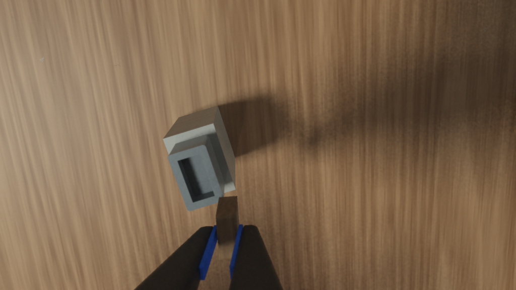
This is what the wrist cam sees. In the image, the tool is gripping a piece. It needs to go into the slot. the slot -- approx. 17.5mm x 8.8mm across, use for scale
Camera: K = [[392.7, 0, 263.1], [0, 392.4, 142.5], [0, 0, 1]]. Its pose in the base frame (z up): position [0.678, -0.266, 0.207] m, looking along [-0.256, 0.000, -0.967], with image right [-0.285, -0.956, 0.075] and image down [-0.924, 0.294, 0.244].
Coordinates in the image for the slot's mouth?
(196, 178)

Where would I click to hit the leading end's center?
(229, 215)

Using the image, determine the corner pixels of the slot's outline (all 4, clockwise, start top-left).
(177, 160), (199, 153), (214, 195), (192, 202)

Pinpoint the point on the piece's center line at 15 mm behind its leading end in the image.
(228, 231)

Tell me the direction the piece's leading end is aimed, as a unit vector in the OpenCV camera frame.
[-0.05, -0.19, 0.98]

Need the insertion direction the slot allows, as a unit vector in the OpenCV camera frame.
[-0.07, -0.24, 0.97]

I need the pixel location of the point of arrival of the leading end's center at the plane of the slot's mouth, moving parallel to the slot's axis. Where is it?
(229, 213)

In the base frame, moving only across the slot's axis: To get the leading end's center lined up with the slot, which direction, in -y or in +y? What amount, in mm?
+y, 7.6 mm

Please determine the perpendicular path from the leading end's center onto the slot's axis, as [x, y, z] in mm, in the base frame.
[17.4, 7.6, 0.0]

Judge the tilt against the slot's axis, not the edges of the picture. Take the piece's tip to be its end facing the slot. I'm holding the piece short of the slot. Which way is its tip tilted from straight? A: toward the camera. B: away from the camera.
B

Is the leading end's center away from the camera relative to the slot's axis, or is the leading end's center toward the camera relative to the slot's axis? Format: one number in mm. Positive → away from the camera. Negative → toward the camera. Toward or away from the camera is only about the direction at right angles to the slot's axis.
12.5

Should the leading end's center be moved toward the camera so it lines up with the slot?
yes

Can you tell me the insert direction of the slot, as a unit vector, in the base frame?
[0.00, 0.00, -1.00]

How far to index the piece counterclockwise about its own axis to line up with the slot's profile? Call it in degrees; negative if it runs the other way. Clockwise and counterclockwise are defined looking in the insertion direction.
14

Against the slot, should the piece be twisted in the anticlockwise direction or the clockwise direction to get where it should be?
anticlockwise
